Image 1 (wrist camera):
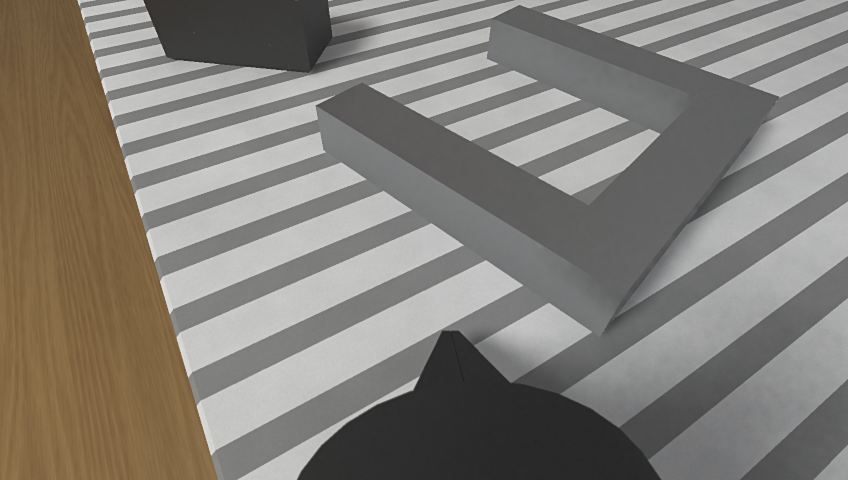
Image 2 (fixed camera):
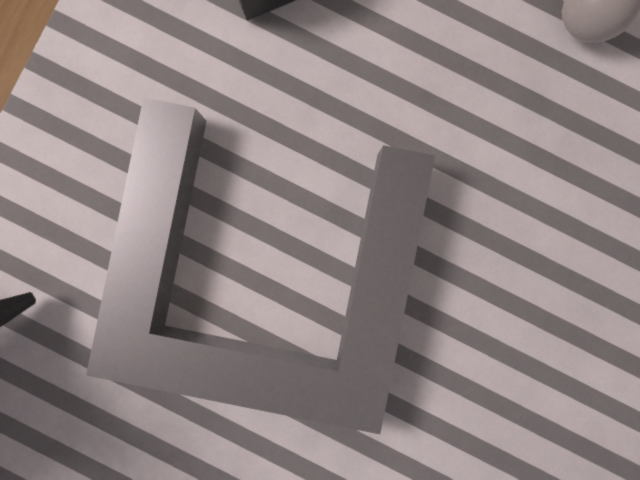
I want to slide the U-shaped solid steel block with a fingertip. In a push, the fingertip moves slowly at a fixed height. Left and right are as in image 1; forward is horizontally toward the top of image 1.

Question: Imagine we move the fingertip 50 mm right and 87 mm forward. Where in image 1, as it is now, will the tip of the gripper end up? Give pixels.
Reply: [551, 178]

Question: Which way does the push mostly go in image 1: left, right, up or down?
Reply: up

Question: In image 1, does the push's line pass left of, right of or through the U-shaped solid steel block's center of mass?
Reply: Through it

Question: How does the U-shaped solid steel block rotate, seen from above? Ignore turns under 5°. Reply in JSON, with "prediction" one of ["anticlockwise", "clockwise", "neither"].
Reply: {"prediction": "neither"}
